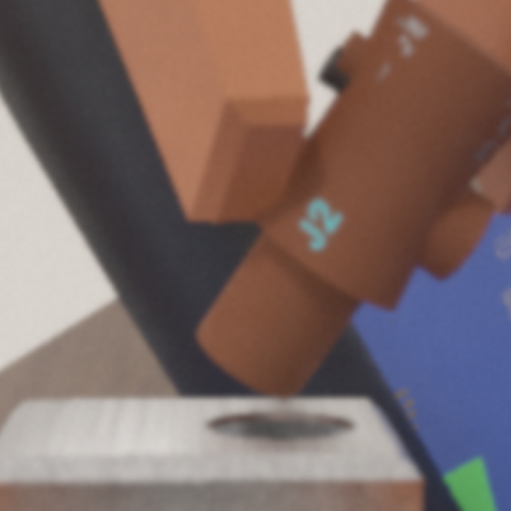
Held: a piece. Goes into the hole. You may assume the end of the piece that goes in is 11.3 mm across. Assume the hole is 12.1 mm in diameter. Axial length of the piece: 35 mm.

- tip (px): x=245, y=365
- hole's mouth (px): x=280, y=424
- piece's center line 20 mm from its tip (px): x=369, y=187
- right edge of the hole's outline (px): x=348, y=425
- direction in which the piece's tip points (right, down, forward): [-0.54, 0.74, 0.40]
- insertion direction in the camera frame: [0.01, 0.95, 0.30]
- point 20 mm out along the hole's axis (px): x=283, y=190
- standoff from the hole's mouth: 3.2 mm
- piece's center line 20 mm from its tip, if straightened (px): x=246, y=146
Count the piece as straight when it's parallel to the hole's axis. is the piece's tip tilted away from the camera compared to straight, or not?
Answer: yes
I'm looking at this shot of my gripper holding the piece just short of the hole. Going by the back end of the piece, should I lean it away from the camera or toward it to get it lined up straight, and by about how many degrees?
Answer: Away from the camera, 9°
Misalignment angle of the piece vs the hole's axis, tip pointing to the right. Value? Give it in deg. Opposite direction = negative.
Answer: -34
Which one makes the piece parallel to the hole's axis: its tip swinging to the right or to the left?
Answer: right
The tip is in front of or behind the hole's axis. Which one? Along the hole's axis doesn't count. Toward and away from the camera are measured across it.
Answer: behind
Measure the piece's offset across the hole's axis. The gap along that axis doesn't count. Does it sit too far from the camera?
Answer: Yes.
